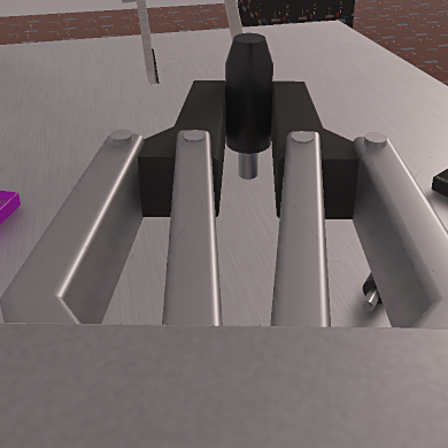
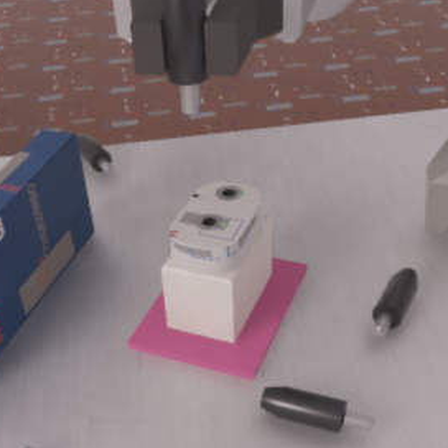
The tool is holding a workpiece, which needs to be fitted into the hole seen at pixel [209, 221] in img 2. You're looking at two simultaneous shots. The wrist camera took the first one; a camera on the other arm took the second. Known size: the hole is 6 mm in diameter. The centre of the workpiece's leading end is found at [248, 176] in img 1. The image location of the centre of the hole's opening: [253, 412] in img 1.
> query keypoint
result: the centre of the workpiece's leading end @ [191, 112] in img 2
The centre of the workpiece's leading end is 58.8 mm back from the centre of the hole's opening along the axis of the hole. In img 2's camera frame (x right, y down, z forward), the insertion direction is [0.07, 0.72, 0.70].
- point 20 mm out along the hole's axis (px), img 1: [254, 359]
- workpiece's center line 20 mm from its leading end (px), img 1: [248, 112]
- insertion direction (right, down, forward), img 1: [-0.01, 0.92, 0.38]
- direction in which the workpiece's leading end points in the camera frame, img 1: [-0.01, 0.91, 0.41]
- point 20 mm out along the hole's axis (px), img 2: [206, 176]
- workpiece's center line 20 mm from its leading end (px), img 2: [186, 45]
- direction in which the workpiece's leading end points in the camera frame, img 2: [0.07, 0.73, 0.68]
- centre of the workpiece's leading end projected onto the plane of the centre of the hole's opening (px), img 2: [201, 266]
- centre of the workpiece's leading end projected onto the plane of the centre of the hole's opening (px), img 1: [246, 334]
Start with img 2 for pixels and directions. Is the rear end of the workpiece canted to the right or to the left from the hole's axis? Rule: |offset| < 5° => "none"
none
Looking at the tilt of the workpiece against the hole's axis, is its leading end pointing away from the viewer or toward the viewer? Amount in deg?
1° toward
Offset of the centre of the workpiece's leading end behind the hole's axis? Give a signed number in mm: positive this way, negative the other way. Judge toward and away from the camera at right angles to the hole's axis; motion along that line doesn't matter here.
-27.6
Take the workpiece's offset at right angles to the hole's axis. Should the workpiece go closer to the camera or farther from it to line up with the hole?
Farther
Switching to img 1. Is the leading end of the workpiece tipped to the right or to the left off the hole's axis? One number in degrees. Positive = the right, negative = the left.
0
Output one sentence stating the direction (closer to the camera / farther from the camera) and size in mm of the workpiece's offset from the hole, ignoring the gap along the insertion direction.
The workpiece is 27.8 mm farther from the camera.
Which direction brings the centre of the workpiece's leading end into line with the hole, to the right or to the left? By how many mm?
2.3 mm right
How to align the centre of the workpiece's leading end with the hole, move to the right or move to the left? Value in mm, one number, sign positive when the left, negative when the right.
-2.3
